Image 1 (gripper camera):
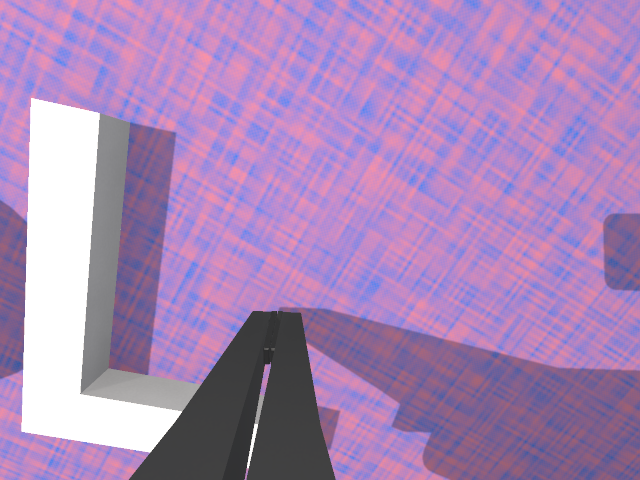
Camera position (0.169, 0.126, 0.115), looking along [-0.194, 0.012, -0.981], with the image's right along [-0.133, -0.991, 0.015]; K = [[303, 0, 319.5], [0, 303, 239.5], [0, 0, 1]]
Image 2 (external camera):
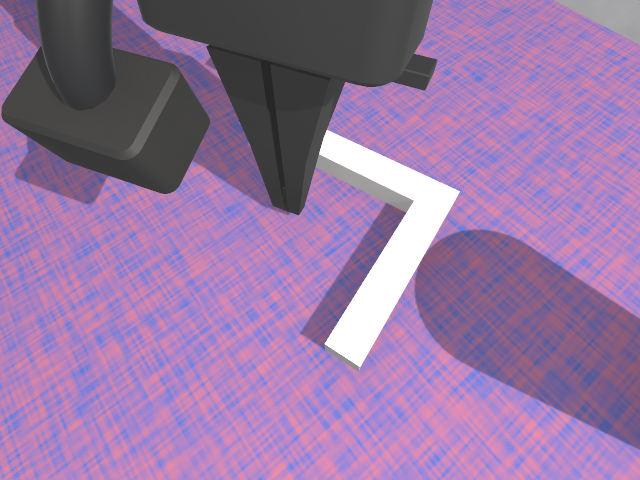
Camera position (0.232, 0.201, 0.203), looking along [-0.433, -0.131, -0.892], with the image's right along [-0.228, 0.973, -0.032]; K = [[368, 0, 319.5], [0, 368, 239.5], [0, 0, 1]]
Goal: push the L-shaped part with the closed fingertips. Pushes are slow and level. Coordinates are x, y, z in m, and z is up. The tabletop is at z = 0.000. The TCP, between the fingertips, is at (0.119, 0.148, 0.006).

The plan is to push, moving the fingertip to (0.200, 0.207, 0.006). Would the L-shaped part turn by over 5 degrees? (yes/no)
yes

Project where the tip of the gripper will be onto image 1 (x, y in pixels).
(62, 117)

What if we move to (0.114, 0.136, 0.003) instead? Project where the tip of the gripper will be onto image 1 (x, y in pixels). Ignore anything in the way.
(310, 321)

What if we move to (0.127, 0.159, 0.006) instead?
(243, 303)

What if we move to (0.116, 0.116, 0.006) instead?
(361, 316)
